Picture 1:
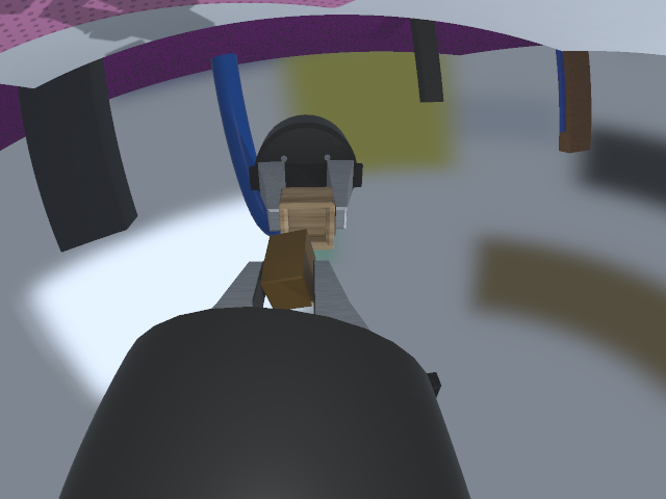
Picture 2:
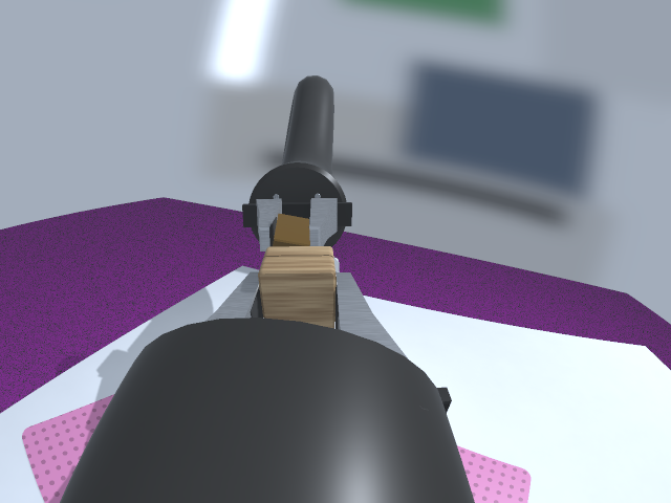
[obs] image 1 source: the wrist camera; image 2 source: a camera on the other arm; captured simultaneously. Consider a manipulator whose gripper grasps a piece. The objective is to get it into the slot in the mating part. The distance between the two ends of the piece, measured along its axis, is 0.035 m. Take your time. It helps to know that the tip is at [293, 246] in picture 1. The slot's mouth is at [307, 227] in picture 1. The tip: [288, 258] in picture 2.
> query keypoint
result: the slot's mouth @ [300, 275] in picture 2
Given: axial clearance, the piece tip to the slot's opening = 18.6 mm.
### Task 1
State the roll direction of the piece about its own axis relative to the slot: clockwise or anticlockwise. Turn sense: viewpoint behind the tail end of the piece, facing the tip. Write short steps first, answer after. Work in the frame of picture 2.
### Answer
Across its tip, its midline runs from [272, 255] to [305, 260]
Matched to the slot, that would run from [272, 258] to [305, 257]
So it's rolled about 13° anticlockwise
Answer: anticlockwise
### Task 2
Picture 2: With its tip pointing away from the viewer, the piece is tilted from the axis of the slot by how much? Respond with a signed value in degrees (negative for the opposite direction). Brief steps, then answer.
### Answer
Tip at [288, 258]
30 mm back along its center line: [290, 232]
If it were straight, that would be at [292, 236]
The difference has a component of 3.6 px toward the viewer
At about 1.49 px/mm, that's 3.6 / 1.49 = 2.4 mm
Its tail end leans asin(2.4 / 30) = 5° that way, so its tip points away from the viewer
Answer: 5
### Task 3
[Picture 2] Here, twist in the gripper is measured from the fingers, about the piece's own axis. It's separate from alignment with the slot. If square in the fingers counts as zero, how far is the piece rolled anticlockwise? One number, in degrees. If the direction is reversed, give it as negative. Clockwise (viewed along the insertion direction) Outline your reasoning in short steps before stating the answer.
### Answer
Across its tip, its midline runs from [272, 255] to [305, 260]
Square in the fingers, that would run from [272, 258] to [305, 257]
So it's rolled about 13° anticlockwise
Answer: 13
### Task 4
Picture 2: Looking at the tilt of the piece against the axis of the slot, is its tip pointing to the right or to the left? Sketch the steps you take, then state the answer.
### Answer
Tip at [288, 258]
30 mm back along its center line: [290, 232]
If it were straight, that would be at [292, 236]
The difference has a component of 2.4 px to the left
At about 1.61 px/mm, that's 2.4 / 1.61 = 1.5 mm
Its tail end leans asin(1.5 / 30) = 3° that way, so its tip points to the right
Answer: right
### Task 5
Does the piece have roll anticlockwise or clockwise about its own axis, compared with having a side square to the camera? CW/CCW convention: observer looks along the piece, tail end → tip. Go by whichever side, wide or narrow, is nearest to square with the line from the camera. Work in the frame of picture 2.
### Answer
anticlockwise
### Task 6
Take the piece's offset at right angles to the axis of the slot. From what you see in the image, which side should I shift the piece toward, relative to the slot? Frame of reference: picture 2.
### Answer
The right
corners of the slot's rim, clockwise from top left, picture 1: [287, 211], [326, 210], [325, 243], [289, 243]
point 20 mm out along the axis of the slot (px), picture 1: [306, 247]
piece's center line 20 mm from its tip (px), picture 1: [290, 272]
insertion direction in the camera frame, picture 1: [-0.06, -0.55, 0.84]
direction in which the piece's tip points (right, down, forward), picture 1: [-0.02, -0.62, 0.79]
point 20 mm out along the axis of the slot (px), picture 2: [301, 257]
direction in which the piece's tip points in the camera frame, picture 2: [0.10, 0.49, -0.87]
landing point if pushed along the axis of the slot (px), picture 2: [286, 275]
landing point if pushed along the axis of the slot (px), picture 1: [295, 228]
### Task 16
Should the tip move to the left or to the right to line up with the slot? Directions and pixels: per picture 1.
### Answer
right
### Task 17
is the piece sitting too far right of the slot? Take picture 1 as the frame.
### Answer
no
